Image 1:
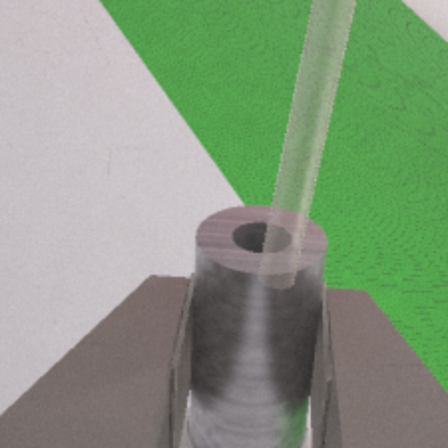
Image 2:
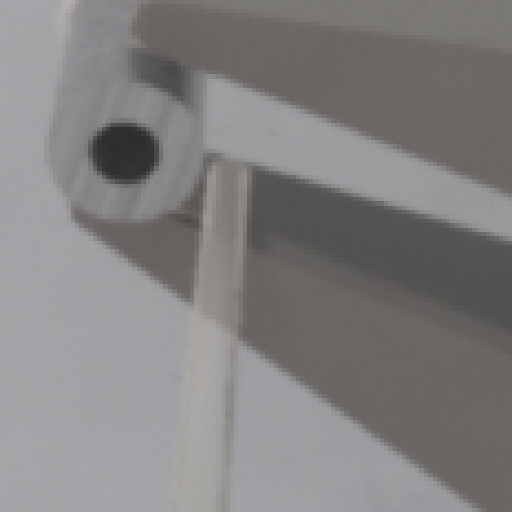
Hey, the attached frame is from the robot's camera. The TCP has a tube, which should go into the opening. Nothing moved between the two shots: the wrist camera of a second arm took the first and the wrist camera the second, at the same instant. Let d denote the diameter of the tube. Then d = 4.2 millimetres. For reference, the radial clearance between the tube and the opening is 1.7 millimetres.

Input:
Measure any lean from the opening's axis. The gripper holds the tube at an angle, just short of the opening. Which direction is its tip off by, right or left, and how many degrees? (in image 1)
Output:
Left, 6 degrees

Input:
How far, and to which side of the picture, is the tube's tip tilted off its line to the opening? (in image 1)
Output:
6° to the left

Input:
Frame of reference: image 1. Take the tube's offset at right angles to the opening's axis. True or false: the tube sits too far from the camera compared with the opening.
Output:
False

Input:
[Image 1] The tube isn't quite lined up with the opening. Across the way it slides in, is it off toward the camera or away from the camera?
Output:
toward

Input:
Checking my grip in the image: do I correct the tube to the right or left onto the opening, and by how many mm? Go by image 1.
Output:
Left, 2 mm

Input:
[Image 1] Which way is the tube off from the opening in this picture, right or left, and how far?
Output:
Right, 2 mm

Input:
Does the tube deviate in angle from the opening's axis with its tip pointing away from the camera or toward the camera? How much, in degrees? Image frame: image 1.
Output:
toward, 4 degrees

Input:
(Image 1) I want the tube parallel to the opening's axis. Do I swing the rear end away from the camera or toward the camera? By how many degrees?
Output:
toward, 4 degrees
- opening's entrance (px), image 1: [261, 237]
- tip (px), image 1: [275, 279]
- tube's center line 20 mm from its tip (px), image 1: [310, 114]
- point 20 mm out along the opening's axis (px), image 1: [273, 88]
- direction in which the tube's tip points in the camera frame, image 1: [-0.19, 0.91, 0.37]
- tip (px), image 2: [228, 176]
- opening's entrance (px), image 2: [124, 153]
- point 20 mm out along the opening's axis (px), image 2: [113, 248]
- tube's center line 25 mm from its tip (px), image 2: [220, 270]
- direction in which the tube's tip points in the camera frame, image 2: [0.01, -0.41, 0.91]
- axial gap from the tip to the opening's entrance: 1 mm
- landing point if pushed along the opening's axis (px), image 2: [228, 171]
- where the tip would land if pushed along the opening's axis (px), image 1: [274, 287]

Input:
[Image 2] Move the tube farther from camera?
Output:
No

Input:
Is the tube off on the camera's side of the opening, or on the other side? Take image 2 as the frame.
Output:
the other side
